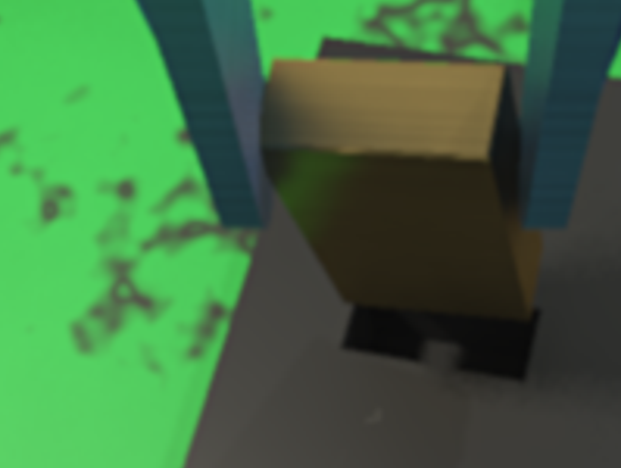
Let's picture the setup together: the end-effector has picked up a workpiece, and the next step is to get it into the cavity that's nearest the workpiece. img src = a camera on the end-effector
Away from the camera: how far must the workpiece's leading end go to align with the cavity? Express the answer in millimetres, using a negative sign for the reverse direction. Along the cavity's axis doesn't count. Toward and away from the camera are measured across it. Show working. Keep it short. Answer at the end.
Lower end at (442,275), cavity at (440,328)
Gap along the axis ≈ 7.6 mm
Pushed straight in, it lands at (446,307)
Its miss has a component of 20.6 px further from the camera
Scale that way ≈ 6.9 px/mm
Offset = 20.6 / 6.9 = 3.0 mm
Final answer: -3.0
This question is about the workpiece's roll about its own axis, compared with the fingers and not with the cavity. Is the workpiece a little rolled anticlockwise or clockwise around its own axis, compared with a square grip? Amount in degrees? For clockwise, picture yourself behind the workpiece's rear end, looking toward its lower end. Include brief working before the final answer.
Across its lower end, its midline runs from (352,268) to (536,283)
Square in the fingers, that would run from (350,285) to (538,266)
So it's rolled about 11° clockwise
Final answer: Clockwise, 11°
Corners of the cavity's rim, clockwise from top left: (360,277), (542,308), (524,382), (340,348)
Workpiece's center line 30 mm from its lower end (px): (384,127)
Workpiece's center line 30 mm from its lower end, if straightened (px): (424,107)
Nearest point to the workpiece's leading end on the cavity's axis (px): (437,298)
